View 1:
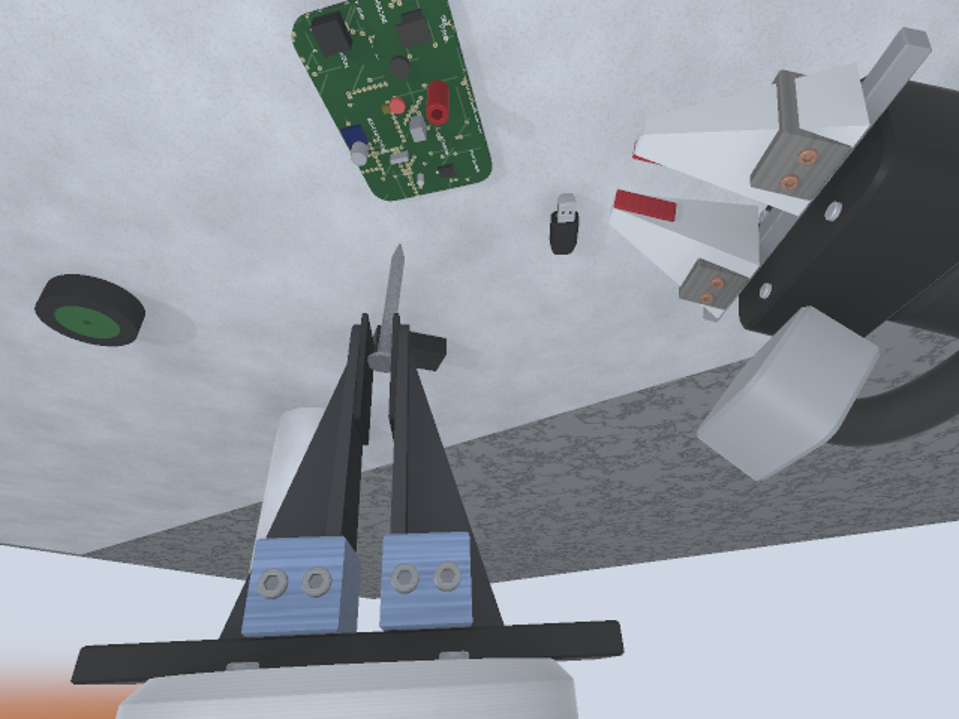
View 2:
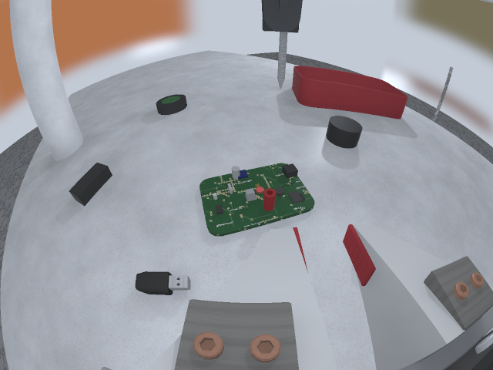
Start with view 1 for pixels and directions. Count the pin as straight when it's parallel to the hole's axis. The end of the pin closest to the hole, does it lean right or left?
It leans right.
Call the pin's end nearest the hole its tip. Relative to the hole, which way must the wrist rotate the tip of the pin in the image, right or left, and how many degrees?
Left, 2 degrees
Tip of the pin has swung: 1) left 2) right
2
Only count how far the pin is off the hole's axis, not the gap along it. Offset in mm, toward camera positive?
2.1 mm
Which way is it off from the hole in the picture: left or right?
Left
